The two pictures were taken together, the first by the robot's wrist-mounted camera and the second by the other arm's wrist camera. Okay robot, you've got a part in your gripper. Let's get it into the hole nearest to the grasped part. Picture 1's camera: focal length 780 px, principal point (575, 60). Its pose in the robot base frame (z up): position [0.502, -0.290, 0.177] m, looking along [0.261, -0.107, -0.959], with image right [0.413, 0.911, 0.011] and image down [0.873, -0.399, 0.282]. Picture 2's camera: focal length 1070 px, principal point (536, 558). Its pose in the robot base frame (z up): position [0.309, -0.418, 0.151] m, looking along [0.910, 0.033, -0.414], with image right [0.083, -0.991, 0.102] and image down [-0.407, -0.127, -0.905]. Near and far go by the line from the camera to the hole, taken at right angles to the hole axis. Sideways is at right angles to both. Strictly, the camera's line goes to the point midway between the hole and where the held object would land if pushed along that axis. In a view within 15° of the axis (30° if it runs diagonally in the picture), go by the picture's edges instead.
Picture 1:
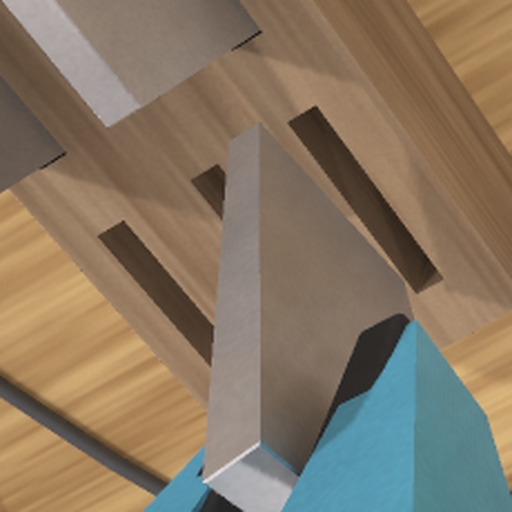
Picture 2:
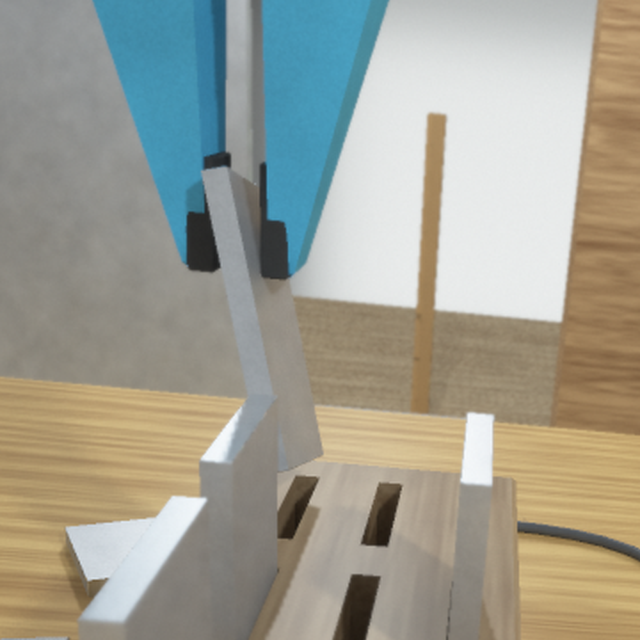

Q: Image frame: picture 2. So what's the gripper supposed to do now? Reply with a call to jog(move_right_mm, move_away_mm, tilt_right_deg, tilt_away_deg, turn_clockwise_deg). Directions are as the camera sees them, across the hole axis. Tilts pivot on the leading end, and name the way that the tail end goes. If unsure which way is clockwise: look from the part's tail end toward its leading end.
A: jog(-0.4, 5.7, 12, -17, -1)
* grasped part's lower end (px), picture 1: (323, 216)
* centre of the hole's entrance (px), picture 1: (368, 203)
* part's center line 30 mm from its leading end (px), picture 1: (339, 335)
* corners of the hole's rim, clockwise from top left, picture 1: (286, 122), (316, 104), (444, 279), (416, 294)
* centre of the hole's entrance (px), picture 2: (294, 505)
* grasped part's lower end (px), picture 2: (296, 464)
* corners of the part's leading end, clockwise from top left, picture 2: (264, 474), (302, 458), (323, 455), (288, 470)
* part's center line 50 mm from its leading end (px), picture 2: (252, 246)
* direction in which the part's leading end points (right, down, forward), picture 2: [0.16, 0.97, 0.18]
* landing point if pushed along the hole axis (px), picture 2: (295, 514)
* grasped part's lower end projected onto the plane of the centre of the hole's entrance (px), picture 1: (344, 182)
